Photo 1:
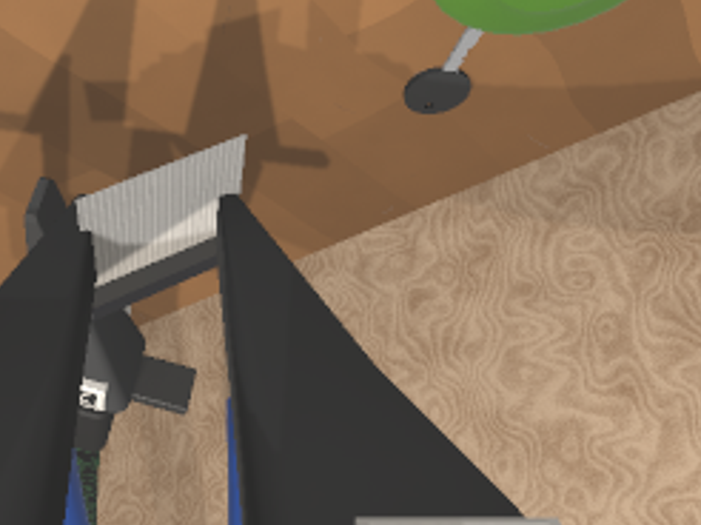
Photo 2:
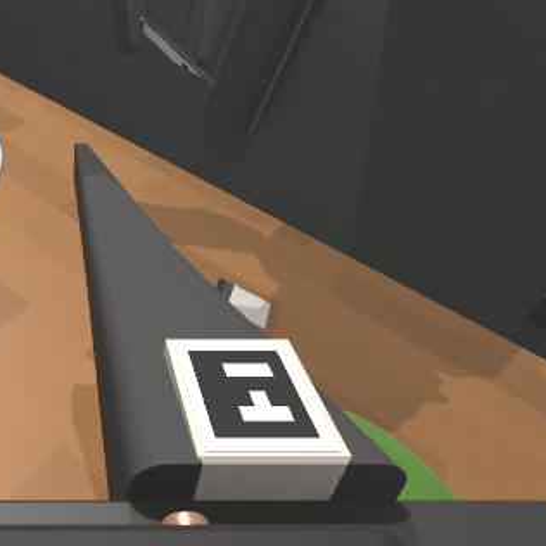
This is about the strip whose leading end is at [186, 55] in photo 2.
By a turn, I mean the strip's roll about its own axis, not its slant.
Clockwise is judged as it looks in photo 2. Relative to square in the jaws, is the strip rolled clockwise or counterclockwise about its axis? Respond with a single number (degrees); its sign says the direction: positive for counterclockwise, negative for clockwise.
-28

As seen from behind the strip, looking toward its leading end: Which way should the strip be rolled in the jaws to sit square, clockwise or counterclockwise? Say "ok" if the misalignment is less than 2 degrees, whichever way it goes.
clockwise

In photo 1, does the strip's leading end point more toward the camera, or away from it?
away
